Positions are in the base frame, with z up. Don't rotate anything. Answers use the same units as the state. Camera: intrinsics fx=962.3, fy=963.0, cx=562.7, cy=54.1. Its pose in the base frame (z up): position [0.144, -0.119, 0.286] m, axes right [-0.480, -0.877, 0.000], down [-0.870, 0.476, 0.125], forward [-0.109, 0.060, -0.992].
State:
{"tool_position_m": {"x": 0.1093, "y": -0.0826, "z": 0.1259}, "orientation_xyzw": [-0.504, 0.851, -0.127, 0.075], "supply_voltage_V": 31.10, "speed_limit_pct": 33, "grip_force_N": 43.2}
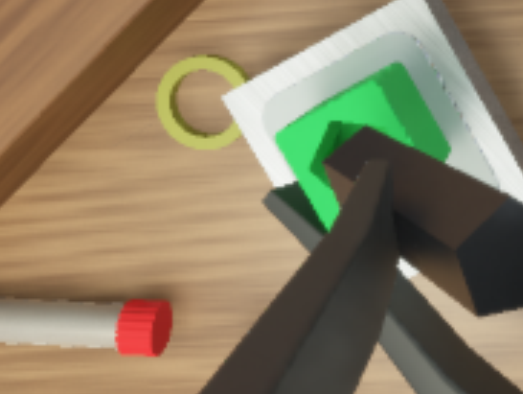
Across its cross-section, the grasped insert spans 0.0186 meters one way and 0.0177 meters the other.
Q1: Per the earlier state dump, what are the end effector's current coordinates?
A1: {"x": 0.1093, "y": -0.0826, "z": 0.1259}

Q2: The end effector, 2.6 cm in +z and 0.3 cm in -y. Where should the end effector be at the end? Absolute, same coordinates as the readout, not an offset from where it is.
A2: {"x": 0.1093, "y": -0.0856, "z": 0.1519}
